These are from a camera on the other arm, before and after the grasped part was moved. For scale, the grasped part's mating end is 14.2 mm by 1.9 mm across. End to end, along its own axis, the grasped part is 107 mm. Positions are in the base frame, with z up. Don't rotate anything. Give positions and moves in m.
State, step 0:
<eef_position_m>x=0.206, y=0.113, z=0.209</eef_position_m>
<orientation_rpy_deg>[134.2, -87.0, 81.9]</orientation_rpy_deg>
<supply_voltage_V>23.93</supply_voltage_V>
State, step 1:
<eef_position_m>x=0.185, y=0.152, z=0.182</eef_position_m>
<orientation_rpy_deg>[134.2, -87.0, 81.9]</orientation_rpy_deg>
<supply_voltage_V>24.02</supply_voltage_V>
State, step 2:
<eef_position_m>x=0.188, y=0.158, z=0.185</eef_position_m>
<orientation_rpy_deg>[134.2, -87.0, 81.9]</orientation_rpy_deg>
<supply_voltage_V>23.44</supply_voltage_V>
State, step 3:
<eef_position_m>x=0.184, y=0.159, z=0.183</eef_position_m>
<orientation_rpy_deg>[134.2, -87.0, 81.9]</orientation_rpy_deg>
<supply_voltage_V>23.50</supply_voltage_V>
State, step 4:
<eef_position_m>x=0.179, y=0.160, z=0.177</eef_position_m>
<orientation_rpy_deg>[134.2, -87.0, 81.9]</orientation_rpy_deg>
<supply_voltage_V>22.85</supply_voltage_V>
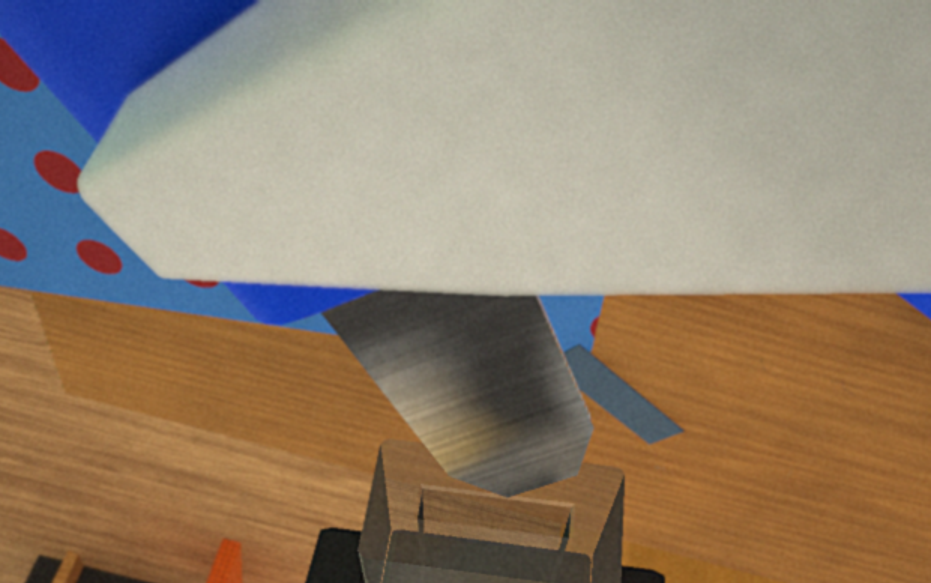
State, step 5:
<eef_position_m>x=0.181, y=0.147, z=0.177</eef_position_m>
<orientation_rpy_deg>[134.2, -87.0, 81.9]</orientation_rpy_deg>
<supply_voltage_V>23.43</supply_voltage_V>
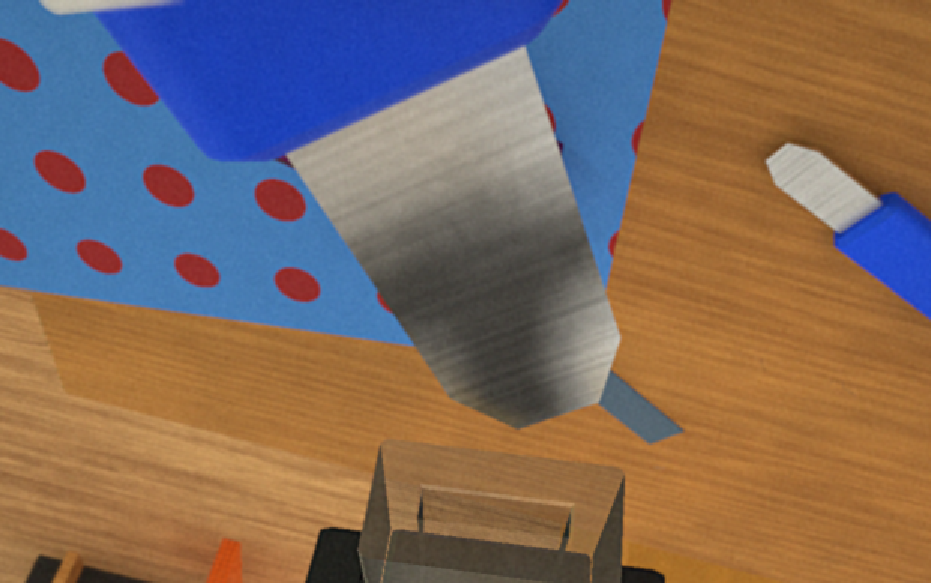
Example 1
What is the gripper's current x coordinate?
0.181

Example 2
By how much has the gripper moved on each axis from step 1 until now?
x=-0.004, y=-0.005, z=-0.005

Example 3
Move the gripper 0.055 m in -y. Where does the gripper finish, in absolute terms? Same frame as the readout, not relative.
x=0.181, y=0.092, z=0.177
